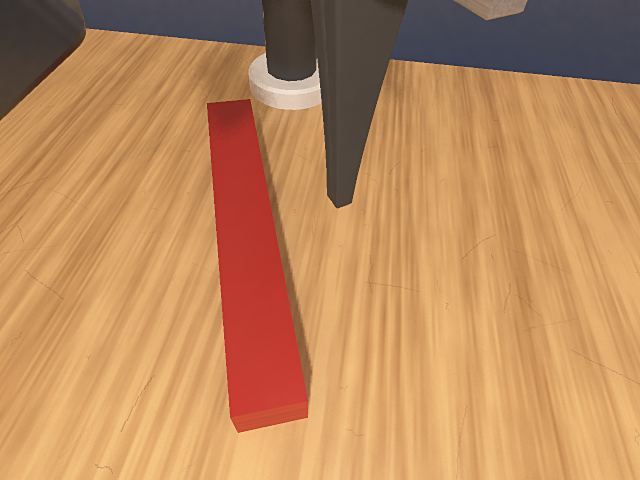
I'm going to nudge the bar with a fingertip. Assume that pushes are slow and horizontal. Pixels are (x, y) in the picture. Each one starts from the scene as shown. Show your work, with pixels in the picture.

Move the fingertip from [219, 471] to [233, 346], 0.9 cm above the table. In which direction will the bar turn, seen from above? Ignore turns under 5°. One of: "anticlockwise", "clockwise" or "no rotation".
Center of mass: [245, 224]
The line of the push goes through the center of mass.
That leaves almost no lever to turn it.
Answer: no rotation

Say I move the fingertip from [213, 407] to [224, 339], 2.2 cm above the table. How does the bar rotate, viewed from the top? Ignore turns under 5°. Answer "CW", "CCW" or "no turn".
Center of mass: [245, 224]
The line of the push goes through the center of mass.
That leaves almost no lever to turn it.
Answer: no turn
